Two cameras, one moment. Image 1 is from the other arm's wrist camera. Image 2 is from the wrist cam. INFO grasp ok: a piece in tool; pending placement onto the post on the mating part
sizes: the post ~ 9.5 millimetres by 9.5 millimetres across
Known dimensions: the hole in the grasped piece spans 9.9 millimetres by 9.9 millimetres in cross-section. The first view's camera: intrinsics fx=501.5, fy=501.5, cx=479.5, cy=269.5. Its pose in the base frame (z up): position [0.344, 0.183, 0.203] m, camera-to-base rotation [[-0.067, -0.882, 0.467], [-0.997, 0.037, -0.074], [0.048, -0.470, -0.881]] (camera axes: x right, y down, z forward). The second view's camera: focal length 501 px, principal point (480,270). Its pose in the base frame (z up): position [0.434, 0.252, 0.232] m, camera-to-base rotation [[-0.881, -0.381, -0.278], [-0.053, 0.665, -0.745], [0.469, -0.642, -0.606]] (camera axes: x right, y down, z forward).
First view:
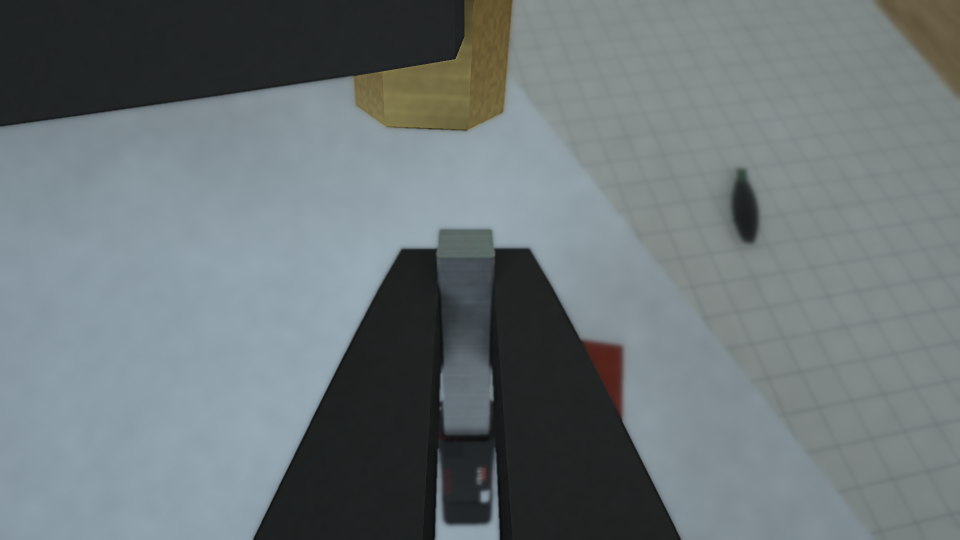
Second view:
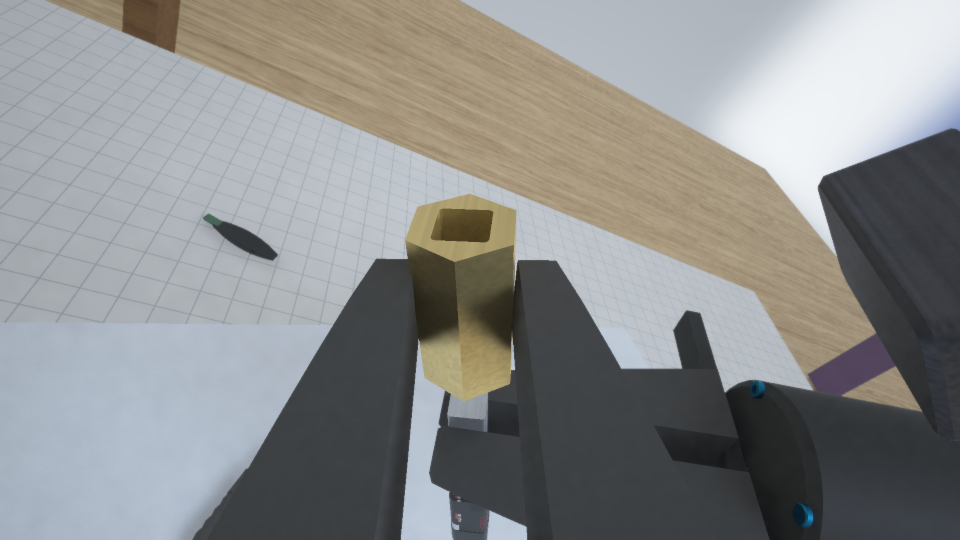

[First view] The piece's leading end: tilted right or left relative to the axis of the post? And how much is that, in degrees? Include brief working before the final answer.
Leading end at (430,110)
10 mm back along its center line: (430,33)
If it were straight, that would be at (426,33)
The difference has a component of 3.4 px right
At about 7.69 px/mm, that's 3.4 / 7.69 = 0.4 mm
Its rear end leans asin(0.4 / 10) = 2° that way, so its leading end points left
Final answer: Left, 2 degrees
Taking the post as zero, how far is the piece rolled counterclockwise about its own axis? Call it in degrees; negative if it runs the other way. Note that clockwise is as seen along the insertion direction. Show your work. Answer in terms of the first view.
Across its leading end, its midline runs from (360,107) to (499,114)
Matched to the post, that would run from (360,107) to (499,114)
So it's rolled about 0°
Final answer: 0
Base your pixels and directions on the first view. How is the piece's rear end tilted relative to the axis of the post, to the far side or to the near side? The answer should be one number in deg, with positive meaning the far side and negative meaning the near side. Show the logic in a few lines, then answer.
If it were straight, the piece would be seen about 73° from end-on
It's seen about 75° from end-on
Its rear end leans 75 - 73 = 2° to the far side, so its leading end points to the near side
Final answer: 2
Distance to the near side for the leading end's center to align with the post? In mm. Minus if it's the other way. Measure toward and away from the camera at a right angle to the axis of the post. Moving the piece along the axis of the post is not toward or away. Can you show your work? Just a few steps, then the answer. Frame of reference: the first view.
The first view: leading end at (430,110), post at (465,242)
The second view: leading end at (469,362), post at (468,401)
Let g be the gap along the axis, d the offset away from the first view's camera, and s the offset to the right in the first view
s ≈ -4.9 mm
In the first view it looks 18.6 mm out along the axis: 0.86 g + 0.51 d + 0.02 s = 18.6
In the second view it looks 0.5 mm across the axis (right is positive): -0.99 d + 0.11 s = 0.5
Solving: g = 22.4 mm, d = -1.0 mm
Final answer: -1.0
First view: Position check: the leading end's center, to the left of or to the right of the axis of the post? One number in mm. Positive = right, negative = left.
-4.9
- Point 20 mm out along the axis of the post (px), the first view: (465,125)
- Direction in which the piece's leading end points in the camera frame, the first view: [-0.05, 0.84, 0.54]
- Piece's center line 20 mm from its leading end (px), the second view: (466,294)
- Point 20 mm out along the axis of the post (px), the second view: (467,351)
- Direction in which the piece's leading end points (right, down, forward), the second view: [0.02, 0.78, 0.63]
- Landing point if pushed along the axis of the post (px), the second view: (470,418)
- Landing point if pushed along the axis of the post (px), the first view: (436,246)
